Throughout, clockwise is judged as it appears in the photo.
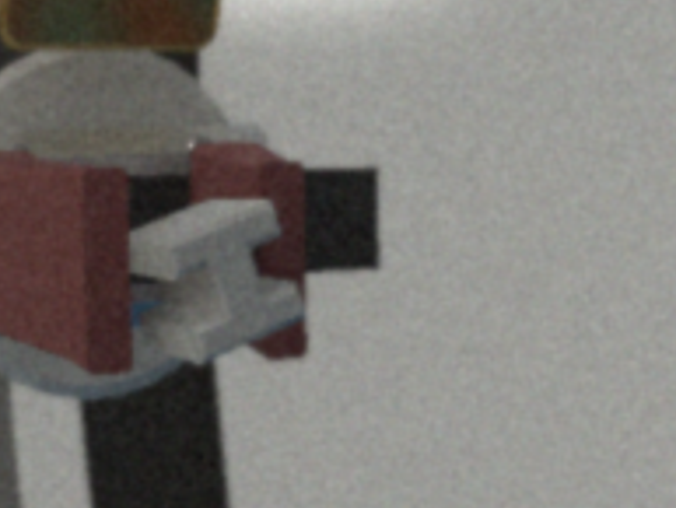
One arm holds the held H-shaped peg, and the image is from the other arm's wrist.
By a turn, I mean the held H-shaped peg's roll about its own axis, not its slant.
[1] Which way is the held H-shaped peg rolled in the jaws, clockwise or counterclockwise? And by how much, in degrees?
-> counterclockwise, 17°
